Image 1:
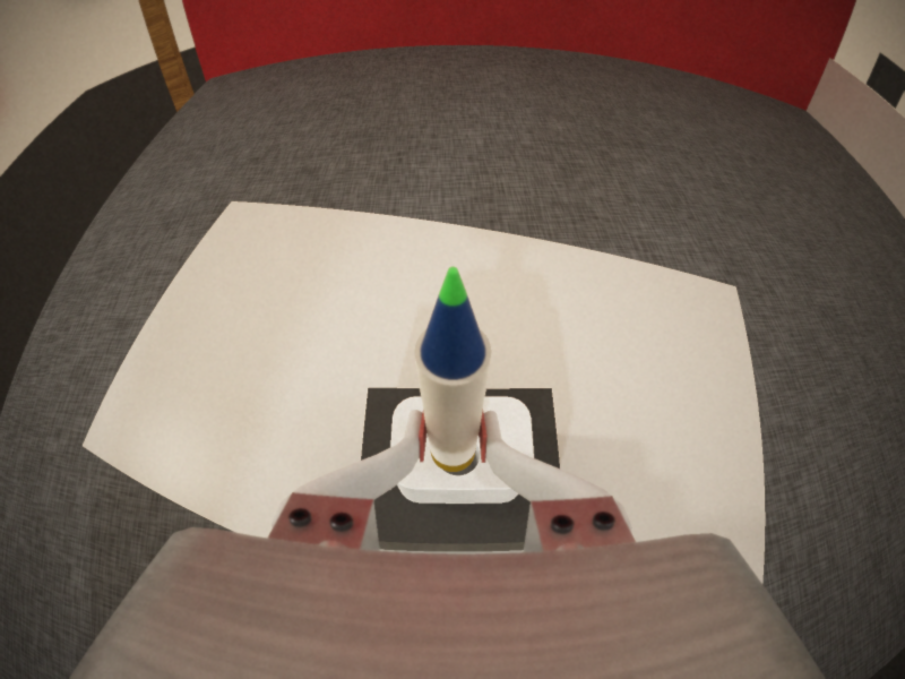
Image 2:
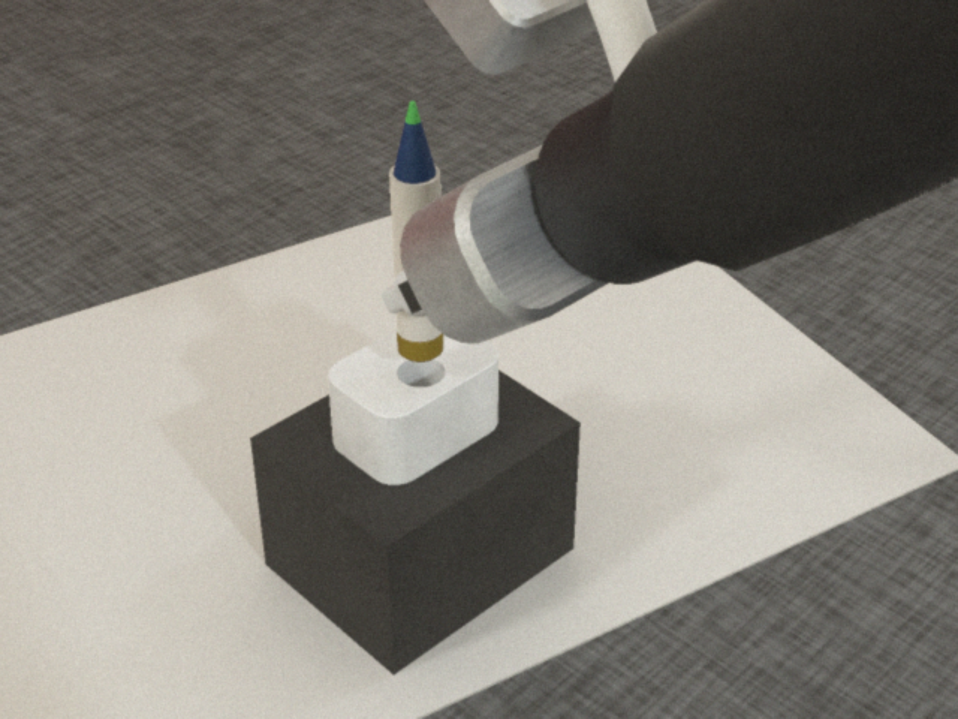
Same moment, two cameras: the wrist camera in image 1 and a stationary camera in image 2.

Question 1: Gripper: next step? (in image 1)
Shift the grasped marker 2 mm right and 3 mm away from the camera. Then push it straight in.
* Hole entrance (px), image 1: (458, 454)
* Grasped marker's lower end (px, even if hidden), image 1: (452, 451)
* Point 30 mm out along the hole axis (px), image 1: (459, 428)
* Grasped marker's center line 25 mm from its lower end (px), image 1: (452, 428)
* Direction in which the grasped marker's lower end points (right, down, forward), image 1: [0.00, 0.54, 0.84]
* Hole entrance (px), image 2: (421, 372)
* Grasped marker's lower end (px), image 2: (420, 349)
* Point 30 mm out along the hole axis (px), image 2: (419, 304)
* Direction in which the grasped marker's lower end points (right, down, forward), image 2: [0.00, 0.79, 0.61]
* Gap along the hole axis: 13 mm
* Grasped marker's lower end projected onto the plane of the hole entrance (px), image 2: (421, 377)
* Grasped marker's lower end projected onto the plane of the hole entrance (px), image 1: (452, 460)
